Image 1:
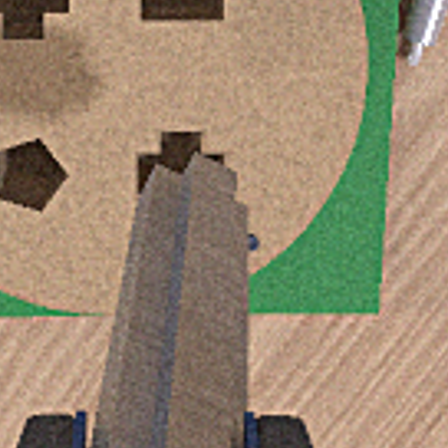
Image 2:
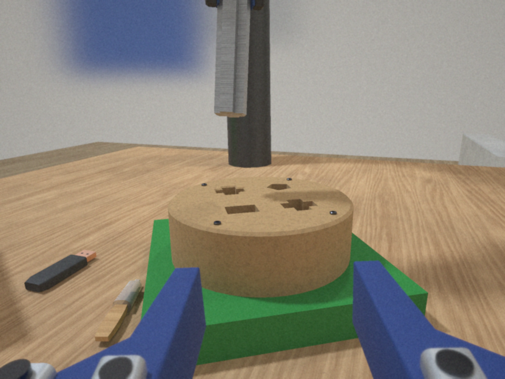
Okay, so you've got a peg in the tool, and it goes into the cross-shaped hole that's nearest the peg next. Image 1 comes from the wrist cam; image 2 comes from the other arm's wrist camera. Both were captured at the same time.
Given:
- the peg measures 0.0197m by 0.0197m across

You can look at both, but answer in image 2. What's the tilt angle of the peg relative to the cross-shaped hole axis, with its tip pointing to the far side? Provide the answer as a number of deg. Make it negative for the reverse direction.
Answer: -11
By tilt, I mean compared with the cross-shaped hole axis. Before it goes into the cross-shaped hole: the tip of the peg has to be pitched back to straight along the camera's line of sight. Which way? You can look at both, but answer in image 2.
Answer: Away from the lens
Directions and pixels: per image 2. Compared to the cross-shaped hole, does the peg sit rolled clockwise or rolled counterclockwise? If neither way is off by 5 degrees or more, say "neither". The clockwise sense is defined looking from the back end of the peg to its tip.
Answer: Clockwise
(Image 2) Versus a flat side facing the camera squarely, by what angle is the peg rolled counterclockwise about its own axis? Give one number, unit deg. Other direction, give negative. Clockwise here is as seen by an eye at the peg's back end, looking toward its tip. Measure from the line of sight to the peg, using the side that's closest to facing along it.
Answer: -17
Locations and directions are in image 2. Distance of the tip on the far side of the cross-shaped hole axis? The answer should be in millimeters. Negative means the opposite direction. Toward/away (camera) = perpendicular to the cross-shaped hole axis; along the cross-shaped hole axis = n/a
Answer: -9.6
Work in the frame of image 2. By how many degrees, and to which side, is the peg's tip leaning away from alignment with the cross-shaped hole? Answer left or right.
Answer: 4 degrees, left
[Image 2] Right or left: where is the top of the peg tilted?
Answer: right
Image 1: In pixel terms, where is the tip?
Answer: (193, 200)
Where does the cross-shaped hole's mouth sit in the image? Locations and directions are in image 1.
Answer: (180, 174)
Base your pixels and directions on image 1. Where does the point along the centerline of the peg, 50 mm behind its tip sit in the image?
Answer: (179, 349)
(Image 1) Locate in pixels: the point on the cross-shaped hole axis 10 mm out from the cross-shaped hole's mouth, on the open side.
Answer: (182, 186)
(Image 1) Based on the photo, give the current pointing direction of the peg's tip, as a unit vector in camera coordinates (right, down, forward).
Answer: [0.07, -0.47, 0.88]
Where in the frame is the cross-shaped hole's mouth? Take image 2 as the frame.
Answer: (230, 190)
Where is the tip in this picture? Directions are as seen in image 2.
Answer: (230, 115)
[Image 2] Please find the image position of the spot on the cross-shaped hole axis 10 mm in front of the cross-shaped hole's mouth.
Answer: (230, 176)
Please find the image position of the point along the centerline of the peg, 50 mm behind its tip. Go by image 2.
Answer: (232, 38)
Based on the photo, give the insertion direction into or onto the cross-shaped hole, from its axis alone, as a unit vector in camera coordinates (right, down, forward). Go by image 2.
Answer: [0.01, 0.96, 0.28]
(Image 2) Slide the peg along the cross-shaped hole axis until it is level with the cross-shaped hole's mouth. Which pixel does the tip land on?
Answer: (232, 193)
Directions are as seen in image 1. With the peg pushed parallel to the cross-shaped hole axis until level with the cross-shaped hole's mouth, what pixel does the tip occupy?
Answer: (181, 136)
